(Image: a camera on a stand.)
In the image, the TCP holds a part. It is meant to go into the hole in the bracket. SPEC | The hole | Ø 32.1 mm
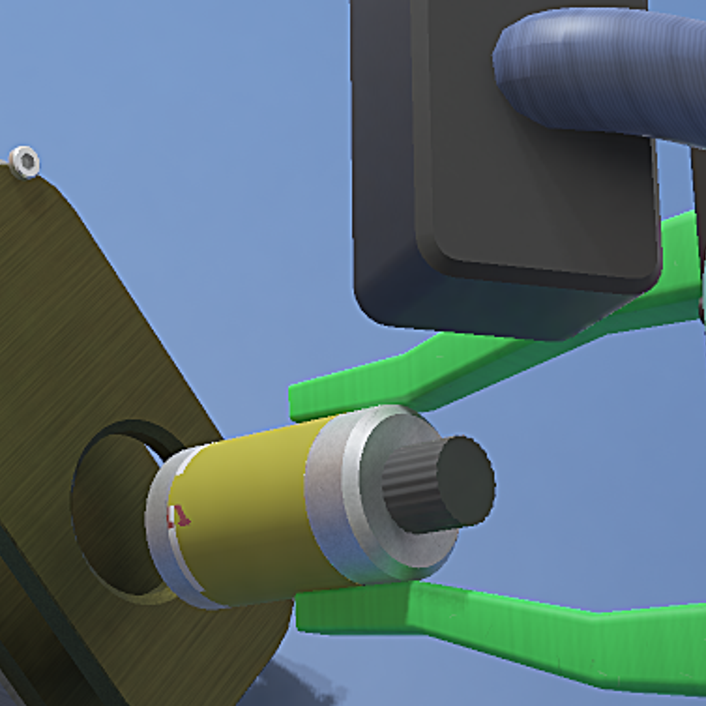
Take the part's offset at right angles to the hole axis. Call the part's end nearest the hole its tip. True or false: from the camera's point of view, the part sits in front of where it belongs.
True
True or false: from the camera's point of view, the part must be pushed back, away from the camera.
True
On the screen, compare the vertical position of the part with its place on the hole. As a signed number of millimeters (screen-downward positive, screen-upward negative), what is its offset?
+5.4 mm
